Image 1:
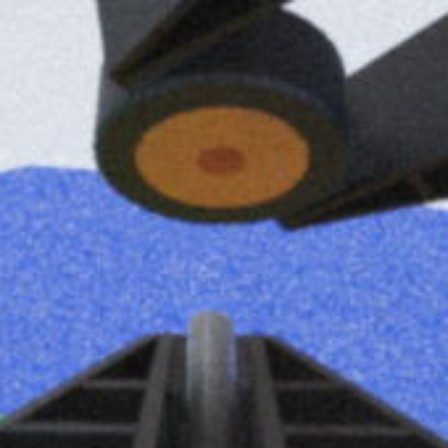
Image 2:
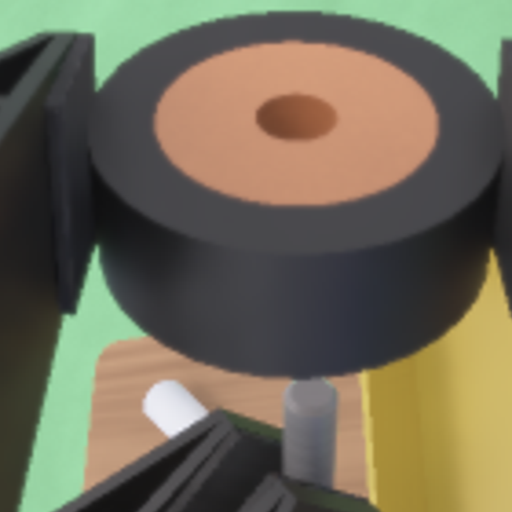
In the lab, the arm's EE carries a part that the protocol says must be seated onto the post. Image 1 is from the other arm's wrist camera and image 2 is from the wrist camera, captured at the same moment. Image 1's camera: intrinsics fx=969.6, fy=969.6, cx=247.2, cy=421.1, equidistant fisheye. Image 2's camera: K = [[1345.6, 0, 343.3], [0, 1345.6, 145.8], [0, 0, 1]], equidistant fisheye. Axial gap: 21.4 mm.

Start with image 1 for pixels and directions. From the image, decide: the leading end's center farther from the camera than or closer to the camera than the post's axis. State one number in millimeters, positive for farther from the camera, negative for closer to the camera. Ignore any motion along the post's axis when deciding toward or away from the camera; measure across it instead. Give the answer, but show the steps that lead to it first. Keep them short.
Image 1: leading end at [222, 161], post at [210, 318]
Image 2: leading end at [294, 245], post at [311, 392]
Let g be the gap along the axis, d the offset away from image 1's camera, and s the offset to the right in image 1
s ≈ 1.2 mm
In image 1 it looks 20.6 mm out along the axis: 0.9 g - 0.44 d = 20.6
In image 2 it looks -1.8 mm across the axis (right is positive): 0.82 d + 0.57 s = -1.8
Solving: g = 21.4 mm, d = -3.0 mm
Final answer: -3.0
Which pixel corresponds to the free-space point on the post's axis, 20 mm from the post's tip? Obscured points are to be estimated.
[212, 183]
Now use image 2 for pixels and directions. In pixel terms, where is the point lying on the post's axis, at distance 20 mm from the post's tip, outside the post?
[315, 238]
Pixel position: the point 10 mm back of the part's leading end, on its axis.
[295, 152]
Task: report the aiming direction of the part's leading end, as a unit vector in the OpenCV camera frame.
[-0.03, 0.81, 0.59]
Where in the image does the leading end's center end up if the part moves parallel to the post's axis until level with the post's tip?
[292, 412]
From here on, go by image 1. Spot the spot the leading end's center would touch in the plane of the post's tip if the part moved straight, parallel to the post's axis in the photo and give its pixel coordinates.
[220, 307]
